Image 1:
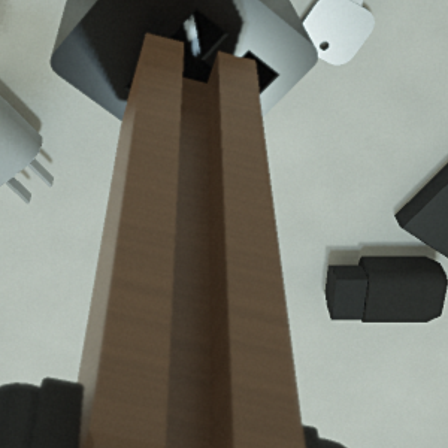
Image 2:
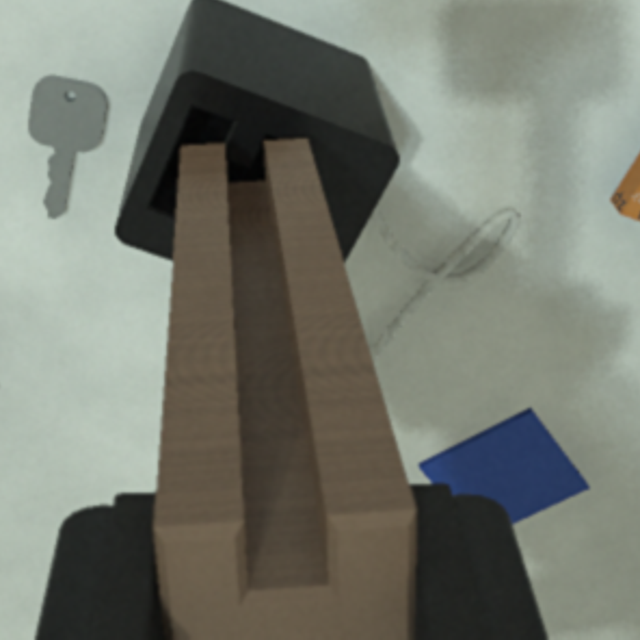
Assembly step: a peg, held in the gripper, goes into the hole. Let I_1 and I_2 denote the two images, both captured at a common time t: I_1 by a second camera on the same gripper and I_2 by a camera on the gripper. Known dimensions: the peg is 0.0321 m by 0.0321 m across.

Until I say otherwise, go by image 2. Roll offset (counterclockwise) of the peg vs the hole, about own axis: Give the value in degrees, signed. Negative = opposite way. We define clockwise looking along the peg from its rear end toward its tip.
25
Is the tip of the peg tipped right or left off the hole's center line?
Left
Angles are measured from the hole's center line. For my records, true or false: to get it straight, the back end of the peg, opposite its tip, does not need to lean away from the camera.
False
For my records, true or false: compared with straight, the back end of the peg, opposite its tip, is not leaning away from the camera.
True
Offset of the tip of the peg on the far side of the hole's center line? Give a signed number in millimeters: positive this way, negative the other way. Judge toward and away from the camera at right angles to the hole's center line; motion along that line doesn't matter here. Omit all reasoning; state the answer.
0
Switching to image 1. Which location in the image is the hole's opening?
(201, 81)
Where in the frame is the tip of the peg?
(186, 91)
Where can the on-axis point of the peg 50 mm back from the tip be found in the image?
(182, 196)
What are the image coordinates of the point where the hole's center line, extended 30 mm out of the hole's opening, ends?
(209, 127)
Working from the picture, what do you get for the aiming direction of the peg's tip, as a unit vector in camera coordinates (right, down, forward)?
[0.08, -0.50, 0.86]
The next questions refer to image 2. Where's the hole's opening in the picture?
(227, 179)
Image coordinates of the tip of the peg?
(247, 198)
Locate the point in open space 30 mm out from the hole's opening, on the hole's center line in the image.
(224, 240)
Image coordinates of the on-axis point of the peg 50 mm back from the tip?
(257, 297)
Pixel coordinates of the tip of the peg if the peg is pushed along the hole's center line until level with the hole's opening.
(247, 179)
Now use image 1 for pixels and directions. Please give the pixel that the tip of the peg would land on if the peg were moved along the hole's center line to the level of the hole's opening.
(184, 77)
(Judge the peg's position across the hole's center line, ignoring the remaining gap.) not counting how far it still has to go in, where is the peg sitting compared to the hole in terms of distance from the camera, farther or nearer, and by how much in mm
nearer, 2 mm
